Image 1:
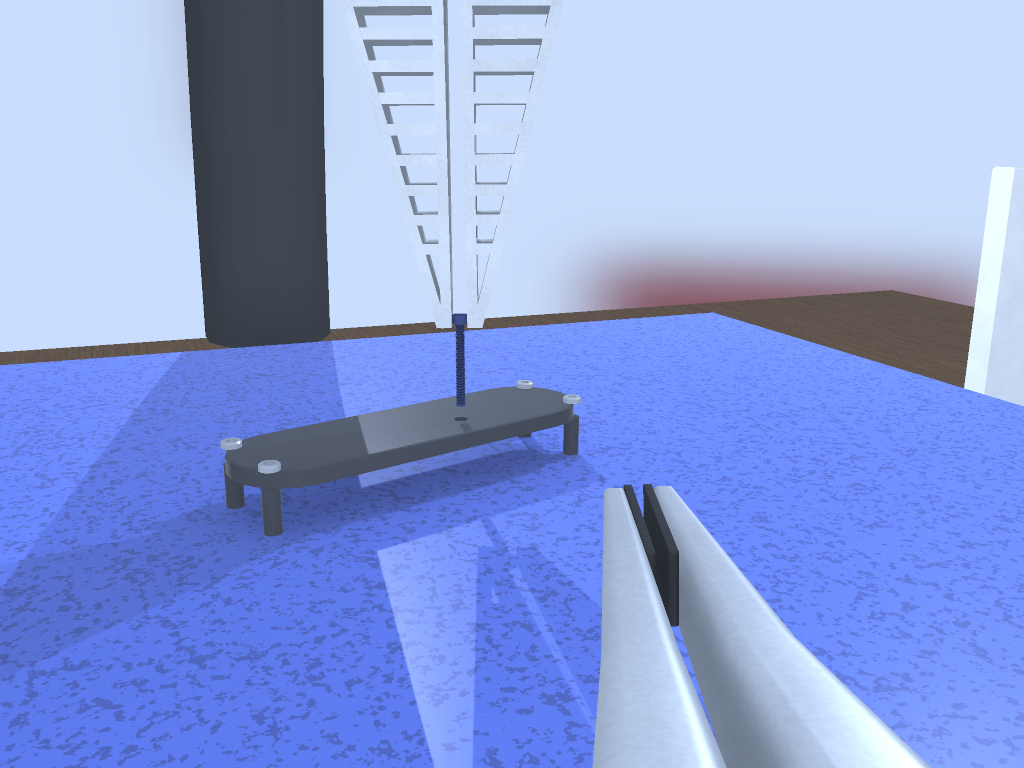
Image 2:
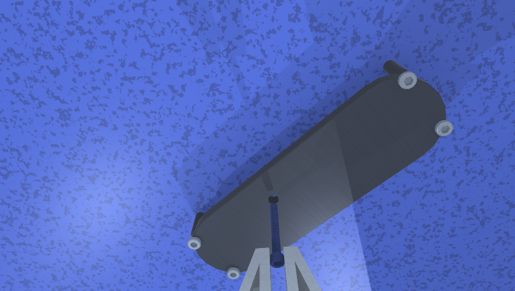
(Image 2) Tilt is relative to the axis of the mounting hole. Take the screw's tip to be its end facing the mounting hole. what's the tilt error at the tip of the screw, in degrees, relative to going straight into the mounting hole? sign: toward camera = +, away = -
+5.2°
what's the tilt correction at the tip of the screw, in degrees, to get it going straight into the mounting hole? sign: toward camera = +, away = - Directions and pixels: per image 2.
-5.2°
